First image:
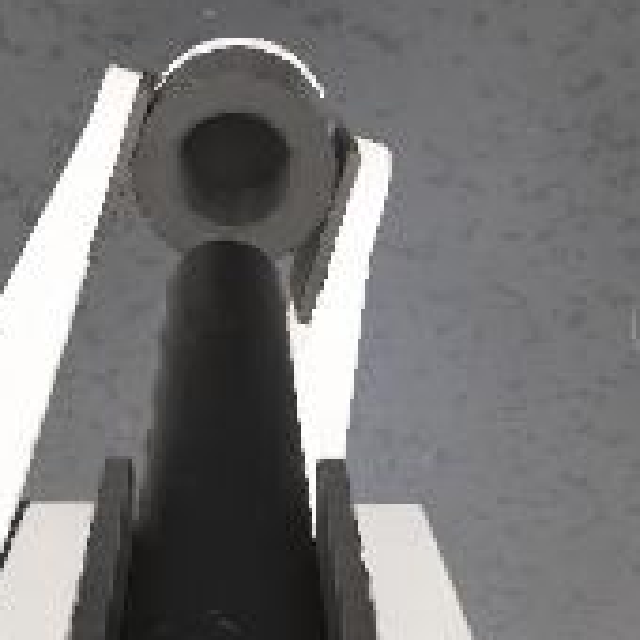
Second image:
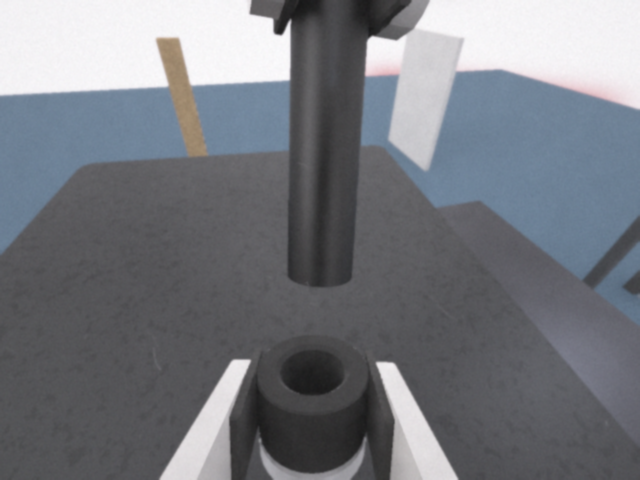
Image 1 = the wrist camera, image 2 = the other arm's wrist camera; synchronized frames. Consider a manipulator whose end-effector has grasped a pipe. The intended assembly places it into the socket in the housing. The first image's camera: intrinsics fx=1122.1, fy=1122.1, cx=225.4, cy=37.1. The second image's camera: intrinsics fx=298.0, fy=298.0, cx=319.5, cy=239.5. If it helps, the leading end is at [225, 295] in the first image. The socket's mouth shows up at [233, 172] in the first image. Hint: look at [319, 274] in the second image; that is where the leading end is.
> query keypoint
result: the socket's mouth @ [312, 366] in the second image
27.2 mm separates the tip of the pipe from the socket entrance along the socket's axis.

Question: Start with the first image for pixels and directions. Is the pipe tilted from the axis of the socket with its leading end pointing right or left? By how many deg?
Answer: Left, 2°
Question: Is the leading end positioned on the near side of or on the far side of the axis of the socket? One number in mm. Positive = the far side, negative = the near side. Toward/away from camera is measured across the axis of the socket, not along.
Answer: 5
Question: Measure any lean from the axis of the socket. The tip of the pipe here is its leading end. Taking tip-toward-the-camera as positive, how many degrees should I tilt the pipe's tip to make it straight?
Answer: 2 degrees
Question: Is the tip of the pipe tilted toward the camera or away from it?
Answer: away
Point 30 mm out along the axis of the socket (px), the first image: [225, 260]
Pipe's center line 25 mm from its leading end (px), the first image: [224, 404]
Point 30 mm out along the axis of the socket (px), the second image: [313, 253]
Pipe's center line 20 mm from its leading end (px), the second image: [323, 176]
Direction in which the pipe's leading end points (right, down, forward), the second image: [-0.04, 0.97, 0.24]
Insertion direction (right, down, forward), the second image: [-0.01, 0.96, 0.28]
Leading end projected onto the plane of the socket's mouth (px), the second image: [318, 382]
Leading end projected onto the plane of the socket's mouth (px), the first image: [232, 210]
